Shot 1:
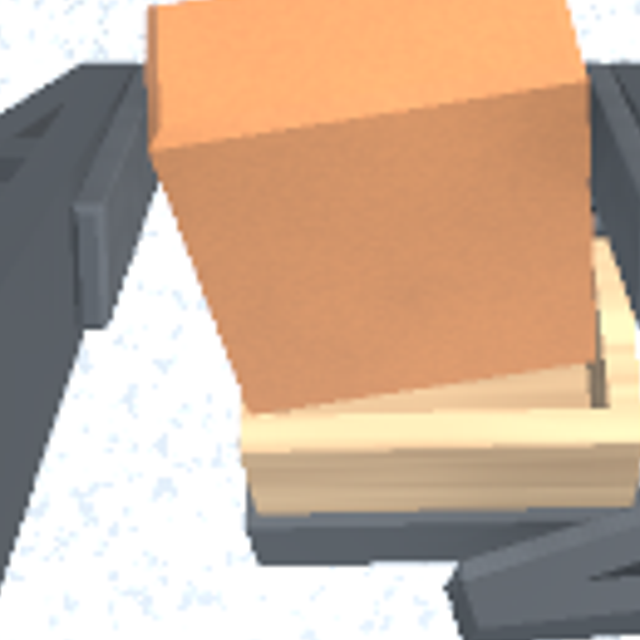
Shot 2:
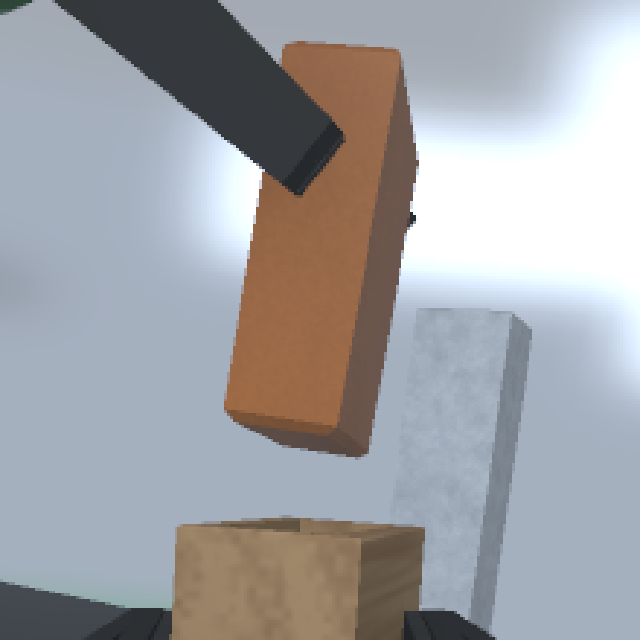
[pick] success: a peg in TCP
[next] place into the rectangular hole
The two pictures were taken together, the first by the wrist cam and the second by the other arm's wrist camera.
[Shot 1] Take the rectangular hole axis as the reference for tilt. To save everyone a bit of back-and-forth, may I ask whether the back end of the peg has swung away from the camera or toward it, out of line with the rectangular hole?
Away

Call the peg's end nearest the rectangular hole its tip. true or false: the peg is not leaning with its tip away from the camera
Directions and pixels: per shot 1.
true

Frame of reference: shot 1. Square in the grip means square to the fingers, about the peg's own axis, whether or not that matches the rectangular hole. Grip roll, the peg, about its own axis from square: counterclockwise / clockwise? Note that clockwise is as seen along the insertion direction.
counterclockwise

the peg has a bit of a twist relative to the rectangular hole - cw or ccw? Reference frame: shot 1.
ccw

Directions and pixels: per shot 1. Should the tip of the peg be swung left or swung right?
It should be swung left.

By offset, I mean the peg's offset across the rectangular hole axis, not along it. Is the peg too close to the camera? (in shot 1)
Yes.
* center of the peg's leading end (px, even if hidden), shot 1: (413, 327)
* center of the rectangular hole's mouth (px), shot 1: (437, 340)
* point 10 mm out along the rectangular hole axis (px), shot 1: (436, 300)
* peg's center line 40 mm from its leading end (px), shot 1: (364, 79)
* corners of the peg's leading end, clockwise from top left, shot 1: (255, 299), (557, 251), (581, 358), (263, 408)
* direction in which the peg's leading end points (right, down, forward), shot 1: [0.13, 0.66, 0.74]
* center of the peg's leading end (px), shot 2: (302, 441)
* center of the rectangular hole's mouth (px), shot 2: (316, 525)
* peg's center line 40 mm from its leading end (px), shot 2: (352, 146)
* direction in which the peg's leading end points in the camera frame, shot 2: [-0.17, 0.98, 0.04]
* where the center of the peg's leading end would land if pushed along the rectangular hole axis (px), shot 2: (297, 523)
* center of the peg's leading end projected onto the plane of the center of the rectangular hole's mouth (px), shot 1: (416, 371)
